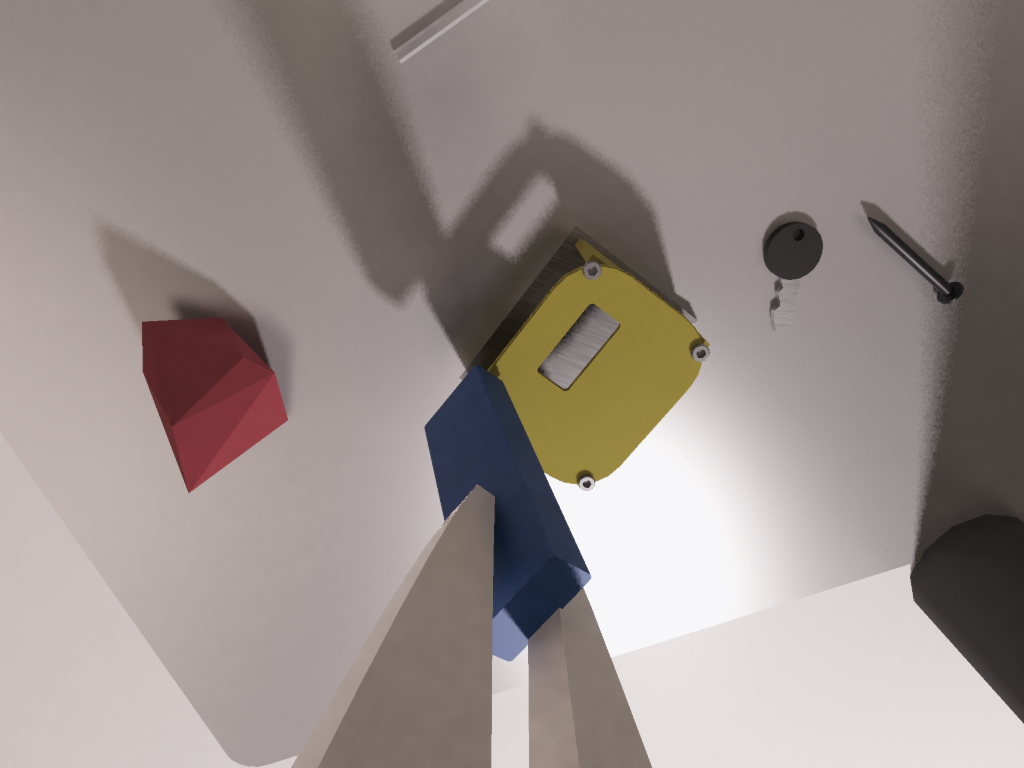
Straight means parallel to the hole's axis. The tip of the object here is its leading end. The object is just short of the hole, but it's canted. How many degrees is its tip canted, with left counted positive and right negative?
+10°
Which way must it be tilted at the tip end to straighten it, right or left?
right
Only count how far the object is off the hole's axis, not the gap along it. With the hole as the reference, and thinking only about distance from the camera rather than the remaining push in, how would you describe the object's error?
Further from the camera than the target
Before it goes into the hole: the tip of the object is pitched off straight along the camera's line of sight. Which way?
Toward the lens
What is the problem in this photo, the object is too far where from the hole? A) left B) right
A
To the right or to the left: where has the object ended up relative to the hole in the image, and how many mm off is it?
To the left, 35.7 mm
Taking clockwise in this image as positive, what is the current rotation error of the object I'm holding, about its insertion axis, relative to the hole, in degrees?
+2°
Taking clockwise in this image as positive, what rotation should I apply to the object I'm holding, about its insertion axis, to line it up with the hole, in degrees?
-2°
